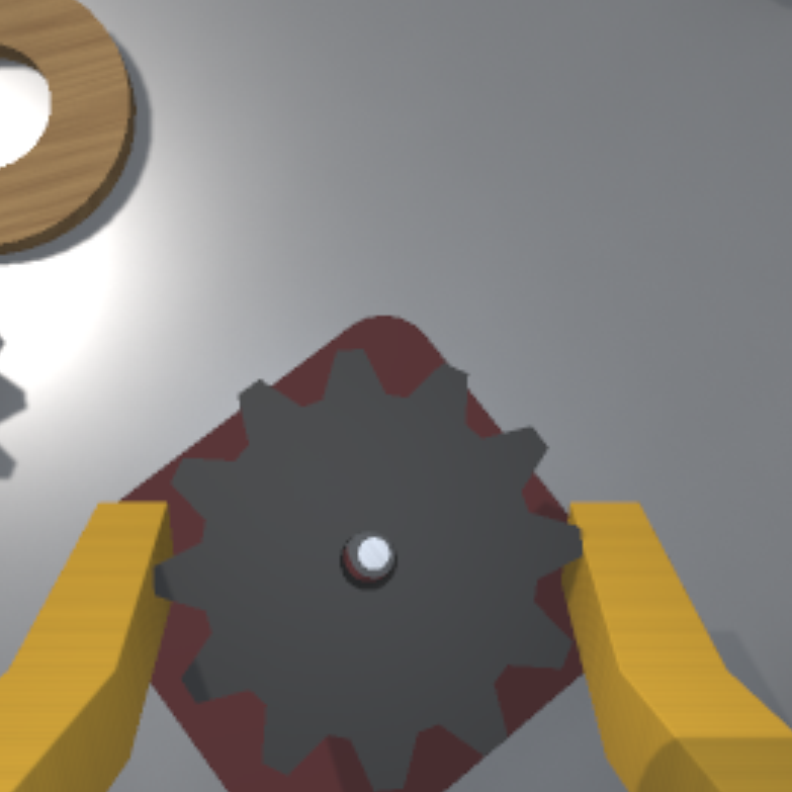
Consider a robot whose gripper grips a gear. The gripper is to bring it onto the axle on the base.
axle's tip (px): [374, 553]
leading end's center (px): [369, 555]
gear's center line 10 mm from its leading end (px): [368, 558]
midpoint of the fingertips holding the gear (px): [368, 543]
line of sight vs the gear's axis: 2°
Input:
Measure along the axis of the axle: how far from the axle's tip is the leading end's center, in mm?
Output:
Unclear when looking along the axis: roughly 0 to 13 mm. A look from the side would settle it.
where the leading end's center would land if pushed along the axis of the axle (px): [368, 555]
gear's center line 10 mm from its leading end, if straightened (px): [372, 559]
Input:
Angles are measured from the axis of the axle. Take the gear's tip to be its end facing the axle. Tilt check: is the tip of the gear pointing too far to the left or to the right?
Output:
right
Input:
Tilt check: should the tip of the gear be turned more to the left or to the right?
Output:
left
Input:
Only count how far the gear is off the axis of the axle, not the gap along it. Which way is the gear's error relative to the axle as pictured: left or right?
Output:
Left
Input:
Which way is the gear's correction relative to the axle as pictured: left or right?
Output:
Right
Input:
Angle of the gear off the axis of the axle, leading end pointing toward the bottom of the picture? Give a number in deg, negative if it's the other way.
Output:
0
